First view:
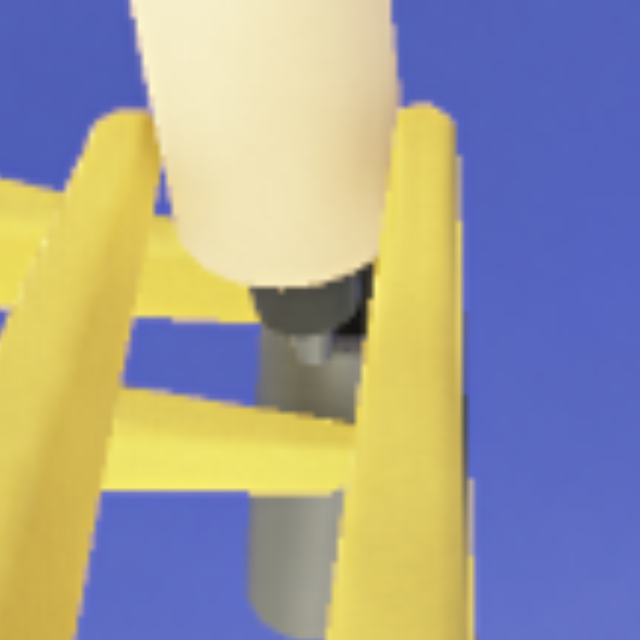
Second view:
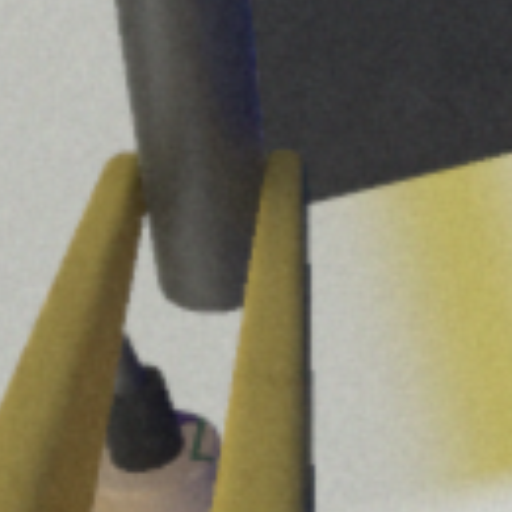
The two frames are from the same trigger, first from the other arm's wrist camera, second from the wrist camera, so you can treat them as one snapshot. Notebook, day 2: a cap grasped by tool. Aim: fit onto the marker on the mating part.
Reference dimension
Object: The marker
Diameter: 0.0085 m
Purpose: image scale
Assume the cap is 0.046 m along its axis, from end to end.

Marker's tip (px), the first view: [315, 352]
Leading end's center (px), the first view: [341, 289]
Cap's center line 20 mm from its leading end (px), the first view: [326, 430]
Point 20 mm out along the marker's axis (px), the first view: [343, 523]
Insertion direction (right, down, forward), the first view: [-0.03, -0.80, -0.60]
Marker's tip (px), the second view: [116, 338]
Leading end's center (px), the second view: [217, 275]
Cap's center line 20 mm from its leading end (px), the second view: [196, 115]
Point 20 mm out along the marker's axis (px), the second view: [72, 170]
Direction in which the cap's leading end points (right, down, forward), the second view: [0.03, 0.84, 0.54]
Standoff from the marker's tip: 6.3 mm
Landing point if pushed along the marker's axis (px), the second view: [229, 327]
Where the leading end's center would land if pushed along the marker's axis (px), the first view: [332, 231]

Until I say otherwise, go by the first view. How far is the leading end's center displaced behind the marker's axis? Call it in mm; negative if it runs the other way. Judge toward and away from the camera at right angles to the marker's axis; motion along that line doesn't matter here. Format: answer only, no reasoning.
11.9

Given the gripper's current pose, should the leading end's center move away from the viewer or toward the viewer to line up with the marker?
Toward

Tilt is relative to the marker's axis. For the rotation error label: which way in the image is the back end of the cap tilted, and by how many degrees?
Left, 8.4°

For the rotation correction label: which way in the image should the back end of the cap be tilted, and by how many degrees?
Right, 8.4°

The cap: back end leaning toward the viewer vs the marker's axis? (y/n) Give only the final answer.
No

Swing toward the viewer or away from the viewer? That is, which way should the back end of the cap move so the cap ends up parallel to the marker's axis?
Toward
